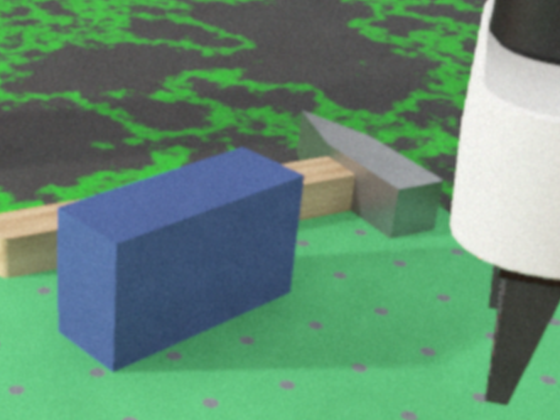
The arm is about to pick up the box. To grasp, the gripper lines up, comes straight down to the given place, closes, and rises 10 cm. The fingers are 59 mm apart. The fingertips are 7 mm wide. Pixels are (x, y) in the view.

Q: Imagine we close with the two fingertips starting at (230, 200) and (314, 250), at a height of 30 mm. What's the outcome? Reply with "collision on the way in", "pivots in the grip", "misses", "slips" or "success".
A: success
